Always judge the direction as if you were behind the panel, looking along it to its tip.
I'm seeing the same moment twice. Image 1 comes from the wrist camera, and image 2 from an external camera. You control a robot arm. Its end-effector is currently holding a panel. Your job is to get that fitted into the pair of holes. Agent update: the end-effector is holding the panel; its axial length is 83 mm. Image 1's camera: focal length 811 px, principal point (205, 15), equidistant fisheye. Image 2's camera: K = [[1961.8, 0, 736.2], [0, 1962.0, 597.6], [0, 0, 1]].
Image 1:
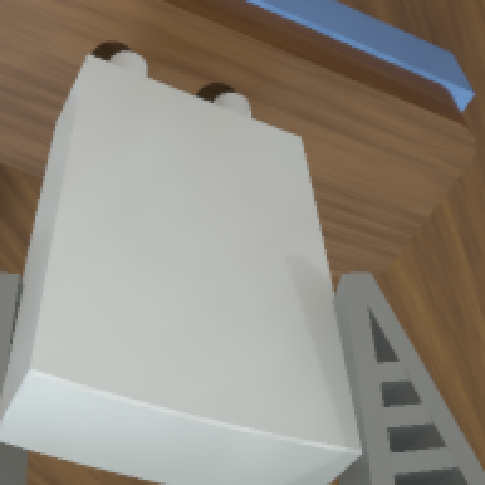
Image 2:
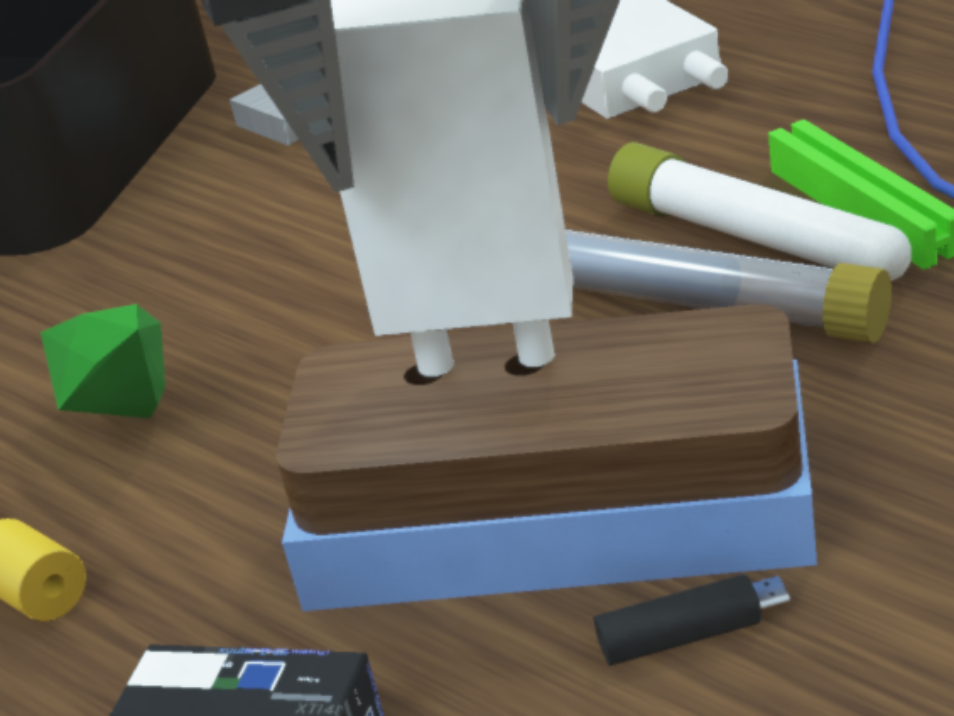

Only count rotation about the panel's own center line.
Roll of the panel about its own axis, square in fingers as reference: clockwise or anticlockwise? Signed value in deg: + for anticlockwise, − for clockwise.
-25
